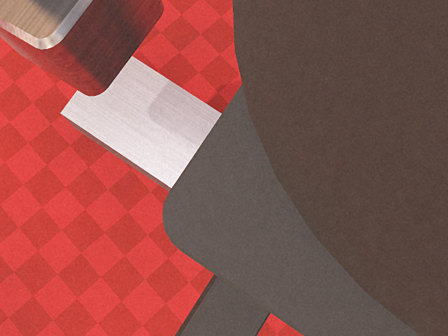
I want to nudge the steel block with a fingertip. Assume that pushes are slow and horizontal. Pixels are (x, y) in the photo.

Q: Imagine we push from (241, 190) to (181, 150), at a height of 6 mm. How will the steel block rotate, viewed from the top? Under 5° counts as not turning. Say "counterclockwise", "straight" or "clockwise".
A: straight
